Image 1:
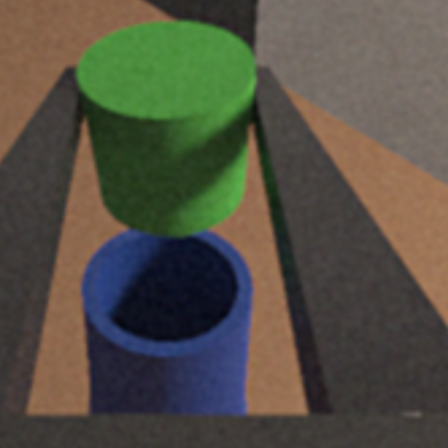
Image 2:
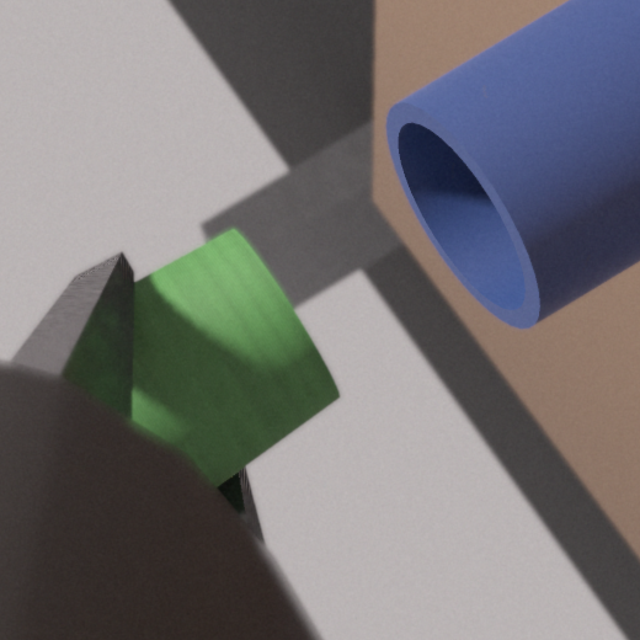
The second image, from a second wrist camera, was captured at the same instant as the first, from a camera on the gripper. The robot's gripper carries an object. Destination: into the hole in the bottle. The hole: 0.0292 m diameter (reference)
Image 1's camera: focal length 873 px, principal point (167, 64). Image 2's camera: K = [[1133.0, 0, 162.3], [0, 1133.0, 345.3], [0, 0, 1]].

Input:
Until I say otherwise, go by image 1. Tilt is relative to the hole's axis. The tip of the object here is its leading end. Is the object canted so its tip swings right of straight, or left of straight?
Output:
Right

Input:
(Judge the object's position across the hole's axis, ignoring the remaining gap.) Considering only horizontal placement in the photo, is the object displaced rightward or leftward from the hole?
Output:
It's displaced rightward.

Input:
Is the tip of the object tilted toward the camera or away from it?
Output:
toward

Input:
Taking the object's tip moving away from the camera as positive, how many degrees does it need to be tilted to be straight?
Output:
2.3°

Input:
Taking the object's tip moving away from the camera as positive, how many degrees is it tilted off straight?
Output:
-2.3°
